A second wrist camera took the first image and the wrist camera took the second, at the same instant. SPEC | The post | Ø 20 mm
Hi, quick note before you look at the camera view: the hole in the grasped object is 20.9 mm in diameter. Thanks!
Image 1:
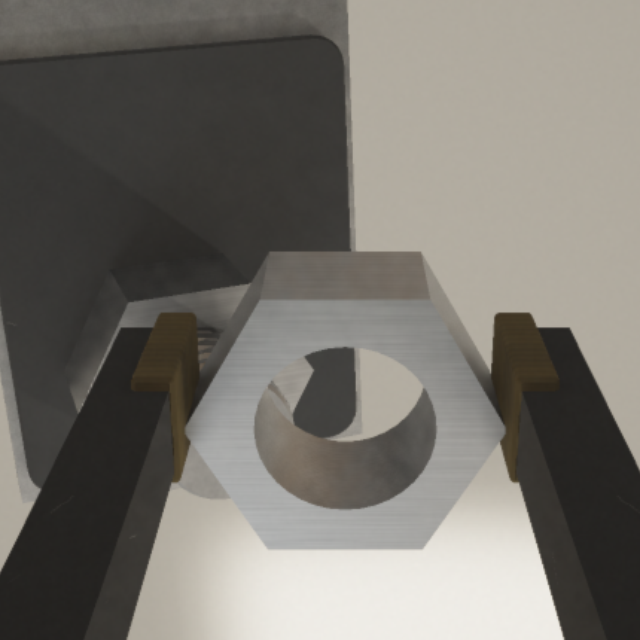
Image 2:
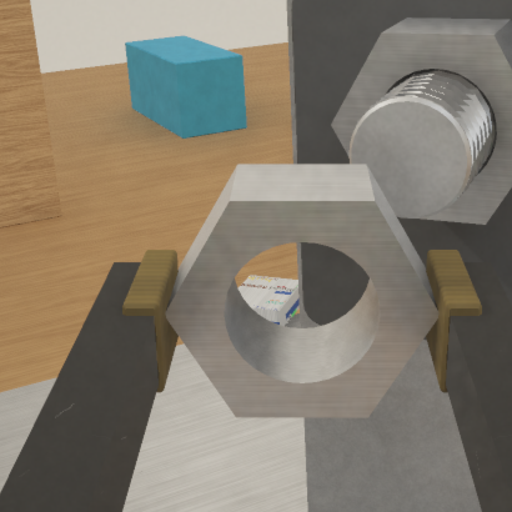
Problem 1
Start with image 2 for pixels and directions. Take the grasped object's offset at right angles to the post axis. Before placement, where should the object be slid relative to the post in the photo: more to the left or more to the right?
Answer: It should be slid more to the right.
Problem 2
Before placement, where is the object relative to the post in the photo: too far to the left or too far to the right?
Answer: It's too far to the left.
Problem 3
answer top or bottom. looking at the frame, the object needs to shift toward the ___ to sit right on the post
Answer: top
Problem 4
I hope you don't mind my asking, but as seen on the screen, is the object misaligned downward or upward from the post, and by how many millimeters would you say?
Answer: Downward, 14.1 mm
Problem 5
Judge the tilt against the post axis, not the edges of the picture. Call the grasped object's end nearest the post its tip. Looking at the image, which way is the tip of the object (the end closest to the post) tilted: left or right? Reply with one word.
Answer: left
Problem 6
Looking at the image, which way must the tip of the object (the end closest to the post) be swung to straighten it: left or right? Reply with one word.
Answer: right
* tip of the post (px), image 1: (229, 439)
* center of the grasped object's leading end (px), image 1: (345, 369)
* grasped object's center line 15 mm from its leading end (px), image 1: (345, 423)
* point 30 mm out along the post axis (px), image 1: (297, 549)
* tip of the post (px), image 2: (407, 160)
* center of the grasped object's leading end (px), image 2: (302, 266)
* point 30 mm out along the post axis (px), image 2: (347, 227)
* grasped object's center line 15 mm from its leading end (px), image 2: (302, 308)
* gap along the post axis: 1.32 cm
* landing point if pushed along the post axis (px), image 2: (330, 235)
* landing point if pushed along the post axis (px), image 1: (312, 334)
